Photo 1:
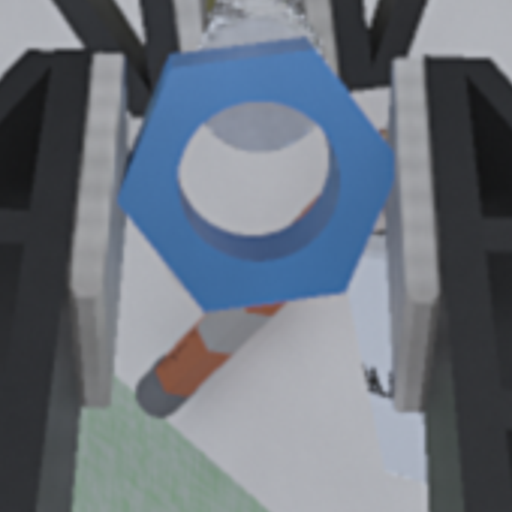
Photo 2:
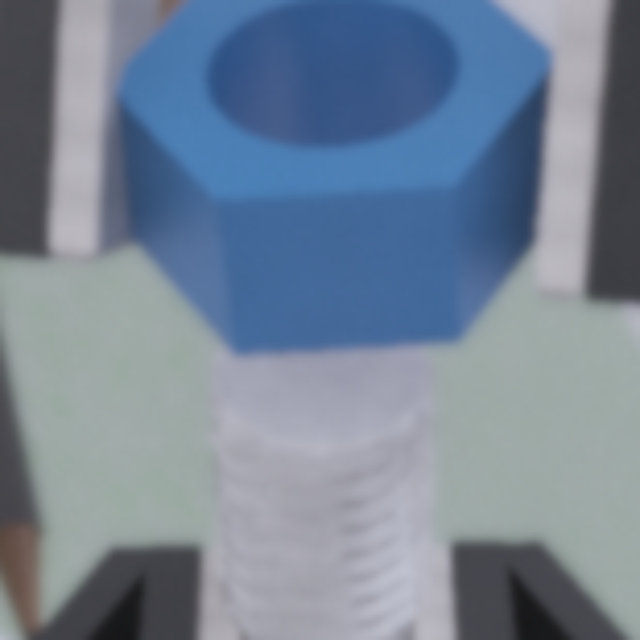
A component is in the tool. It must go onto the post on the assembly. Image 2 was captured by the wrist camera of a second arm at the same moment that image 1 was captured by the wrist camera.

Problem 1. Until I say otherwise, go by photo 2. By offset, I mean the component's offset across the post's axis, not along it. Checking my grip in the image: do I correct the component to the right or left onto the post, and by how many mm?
Left, 0.8 mm
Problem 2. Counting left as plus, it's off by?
-0.8 mm
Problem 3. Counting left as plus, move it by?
0.8 mm
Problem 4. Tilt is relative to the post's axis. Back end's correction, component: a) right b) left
a
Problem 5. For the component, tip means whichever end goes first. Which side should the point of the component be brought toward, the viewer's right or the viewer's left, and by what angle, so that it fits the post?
The viewer's left, 3°
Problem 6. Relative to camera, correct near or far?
Near
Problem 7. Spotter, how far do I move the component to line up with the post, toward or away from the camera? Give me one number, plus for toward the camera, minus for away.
+3.6 mm
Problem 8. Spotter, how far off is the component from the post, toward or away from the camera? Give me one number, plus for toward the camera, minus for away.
-3.6 mm
